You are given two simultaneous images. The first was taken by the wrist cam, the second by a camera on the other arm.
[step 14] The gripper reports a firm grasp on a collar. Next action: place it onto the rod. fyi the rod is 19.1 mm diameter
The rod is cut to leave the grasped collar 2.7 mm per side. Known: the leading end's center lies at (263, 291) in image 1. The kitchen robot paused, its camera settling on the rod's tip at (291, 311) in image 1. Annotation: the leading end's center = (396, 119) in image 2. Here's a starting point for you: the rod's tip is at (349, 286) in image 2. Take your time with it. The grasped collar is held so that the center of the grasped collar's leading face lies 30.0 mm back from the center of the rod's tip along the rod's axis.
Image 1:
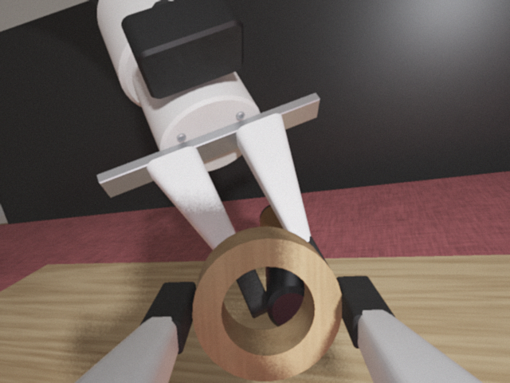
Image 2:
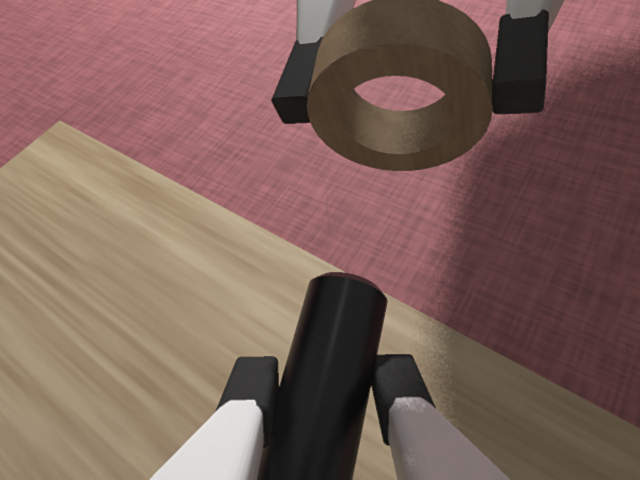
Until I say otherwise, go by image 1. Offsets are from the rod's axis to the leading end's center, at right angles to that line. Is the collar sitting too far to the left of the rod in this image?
Yes
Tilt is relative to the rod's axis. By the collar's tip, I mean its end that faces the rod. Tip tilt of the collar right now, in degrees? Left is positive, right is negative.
+5°
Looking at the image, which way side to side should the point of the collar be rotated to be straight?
Right
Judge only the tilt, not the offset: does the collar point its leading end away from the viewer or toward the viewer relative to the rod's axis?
Away
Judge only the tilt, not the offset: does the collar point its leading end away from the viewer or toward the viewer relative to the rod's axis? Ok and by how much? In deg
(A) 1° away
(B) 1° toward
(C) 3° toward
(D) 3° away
D
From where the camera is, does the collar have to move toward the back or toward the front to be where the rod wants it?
back
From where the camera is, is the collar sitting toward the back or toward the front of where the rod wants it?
front
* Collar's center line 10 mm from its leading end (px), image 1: (267, 306)
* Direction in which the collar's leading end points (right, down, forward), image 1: [-0.07, -0.14, 0.99]
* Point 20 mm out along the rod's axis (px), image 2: (366, 216)
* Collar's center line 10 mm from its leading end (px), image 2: (399, 84)
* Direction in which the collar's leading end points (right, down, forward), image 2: [-0.15, 0.89, -0.43]
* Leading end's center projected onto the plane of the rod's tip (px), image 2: (368, 237)
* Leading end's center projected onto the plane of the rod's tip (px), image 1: (262, 253)
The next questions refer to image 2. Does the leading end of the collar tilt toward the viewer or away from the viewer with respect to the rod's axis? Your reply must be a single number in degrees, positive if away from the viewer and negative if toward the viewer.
2
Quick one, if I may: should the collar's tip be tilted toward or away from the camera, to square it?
Toward
